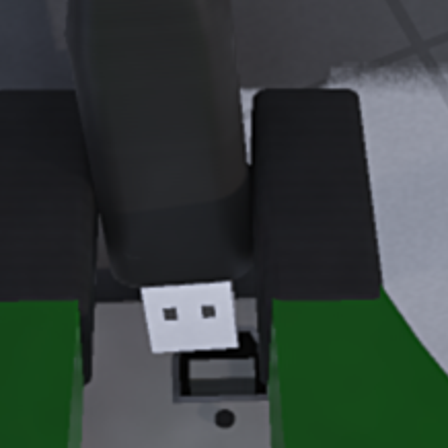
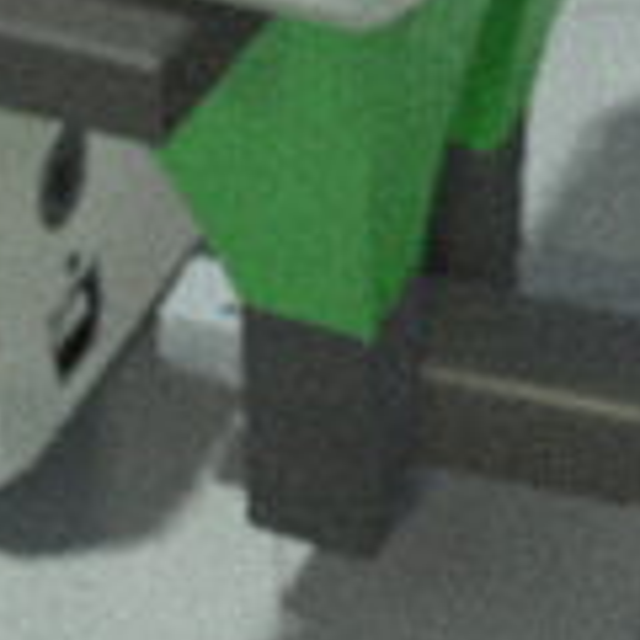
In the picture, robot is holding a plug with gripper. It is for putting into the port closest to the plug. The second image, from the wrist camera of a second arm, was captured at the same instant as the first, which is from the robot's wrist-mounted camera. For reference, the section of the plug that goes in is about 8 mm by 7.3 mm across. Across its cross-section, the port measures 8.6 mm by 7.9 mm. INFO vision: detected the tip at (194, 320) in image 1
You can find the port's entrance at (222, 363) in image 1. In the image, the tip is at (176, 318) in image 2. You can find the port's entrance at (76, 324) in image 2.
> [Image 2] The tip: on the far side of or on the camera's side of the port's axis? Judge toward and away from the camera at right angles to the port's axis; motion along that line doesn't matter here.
far side

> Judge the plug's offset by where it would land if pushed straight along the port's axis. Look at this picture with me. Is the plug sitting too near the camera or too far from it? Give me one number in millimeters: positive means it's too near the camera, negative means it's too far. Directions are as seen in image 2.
-1 mm

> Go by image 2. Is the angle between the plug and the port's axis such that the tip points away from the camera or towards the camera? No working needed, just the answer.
towards

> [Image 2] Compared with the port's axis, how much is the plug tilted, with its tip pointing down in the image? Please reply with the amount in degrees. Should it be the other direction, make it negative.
3.2

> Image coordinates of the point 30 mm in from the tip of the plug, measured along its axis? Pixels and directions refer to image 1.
(161, 93)

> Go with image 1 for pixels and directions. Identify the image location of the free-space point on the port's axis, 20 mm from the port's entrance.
(221, 227)

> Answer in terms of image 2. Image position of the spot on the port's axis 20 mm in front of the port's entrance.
(291, 382)

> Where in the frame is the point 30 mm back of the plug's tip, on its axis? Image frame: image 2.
(521, 388)

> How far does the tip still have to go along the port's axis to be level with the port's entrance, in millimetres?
8 mm

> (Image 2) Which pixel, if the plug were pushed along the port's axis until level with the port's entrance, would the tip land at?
(89, 295)

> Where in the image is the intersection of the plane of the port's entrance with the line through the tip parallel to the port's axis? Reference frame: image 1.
(196, 374)

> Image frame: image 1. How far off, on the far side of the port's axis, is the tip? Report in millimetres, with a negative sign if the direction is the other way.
-1

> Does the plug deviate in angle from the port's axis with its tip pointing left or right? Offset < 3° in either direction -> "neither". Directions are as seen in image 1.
right
